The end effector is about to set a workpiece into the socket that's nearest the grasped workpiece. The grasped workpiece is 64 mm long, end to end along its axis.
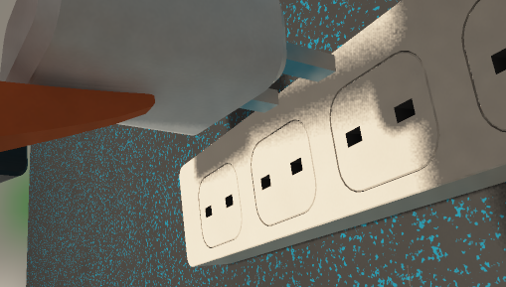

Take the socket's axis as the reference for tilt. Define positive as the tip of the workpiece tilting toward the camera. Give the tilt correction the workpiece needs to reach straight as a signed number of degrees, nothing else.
1.7

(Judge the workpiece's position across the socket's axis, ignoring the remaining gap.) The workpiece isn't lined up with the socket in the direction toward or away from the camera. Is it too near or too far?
Too near

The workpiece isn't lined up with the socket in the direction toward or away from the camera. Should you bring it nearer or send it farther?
Farther

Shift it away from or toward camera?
Away

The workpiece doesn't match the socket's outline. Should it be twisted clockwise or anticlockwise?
anticlockwise

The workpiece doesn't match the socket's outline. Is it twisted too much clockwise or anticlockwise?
clockwise

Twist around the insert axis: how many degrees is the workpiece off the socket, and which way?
1.8°, clockwise

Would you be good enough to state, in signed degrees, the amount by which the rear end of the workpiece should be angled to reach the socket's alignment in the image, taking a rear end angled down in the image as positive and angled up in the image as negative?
+6.1°

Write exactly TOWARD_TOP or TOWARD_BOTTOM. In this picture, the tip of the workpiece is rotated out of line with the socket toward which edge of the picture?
TOWARD_BOTTOM

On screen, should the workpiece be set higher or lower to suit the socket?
lower

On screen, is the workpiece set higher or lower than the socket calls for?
higher

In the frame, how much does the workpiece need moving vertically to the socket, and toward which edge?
8 mm, toward the bottom edge
